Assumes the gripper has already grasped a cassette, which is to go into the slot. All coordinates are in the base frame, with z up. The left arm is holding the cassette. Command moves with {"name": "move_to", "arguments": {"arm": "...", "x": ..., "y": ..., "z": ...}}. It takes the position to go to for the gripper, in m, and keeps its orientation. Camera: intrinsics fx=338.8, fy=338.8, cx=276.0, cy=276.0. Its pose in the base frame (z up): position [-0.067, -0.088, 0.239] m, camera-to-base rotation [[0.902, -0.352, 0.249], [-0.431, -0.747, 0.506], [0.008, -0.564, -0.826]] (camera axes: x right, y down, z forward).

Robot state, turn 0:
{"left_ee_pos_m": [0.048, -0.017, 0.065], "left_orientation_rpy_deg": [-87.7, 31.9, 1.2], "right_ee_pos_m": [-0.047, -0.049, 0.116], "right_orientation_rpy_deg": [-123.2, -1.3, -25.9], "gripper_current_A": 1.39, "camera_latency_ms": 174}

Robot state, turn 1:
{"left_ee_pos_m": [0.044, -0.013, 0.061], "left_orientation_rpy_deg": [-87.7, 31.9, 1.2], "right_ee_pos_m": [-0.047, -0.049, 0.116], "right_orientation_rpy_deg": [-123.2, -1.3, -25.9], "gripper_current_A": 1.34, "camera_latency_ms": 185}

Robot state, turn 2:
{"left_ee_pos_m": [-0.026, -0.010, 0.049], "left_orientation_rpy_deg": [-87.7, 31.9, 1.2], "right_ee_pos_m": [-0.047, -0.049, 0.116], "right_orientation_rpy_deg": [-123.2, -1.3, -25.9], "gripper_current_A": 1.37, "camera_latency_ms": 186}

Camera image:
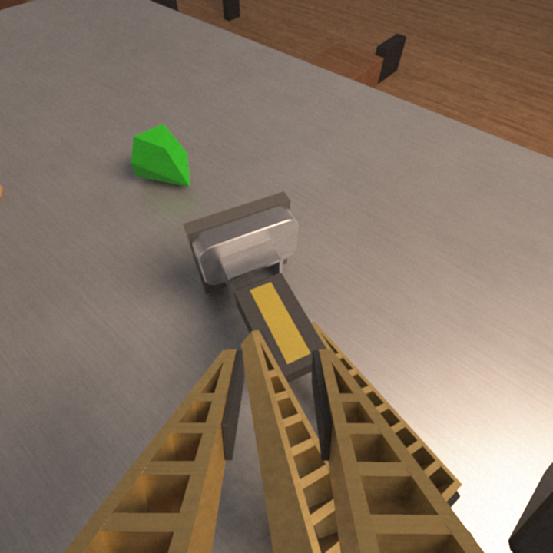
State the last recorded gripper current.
1.37 A

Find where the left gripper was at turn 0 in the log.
[0.048, -0.017, 0.065]

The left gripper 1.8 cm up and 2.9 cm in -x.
{"name": "move_to", "arguments": {"arm": "left", "x": -0.055, "y": -0.010, "z": 0.067}}
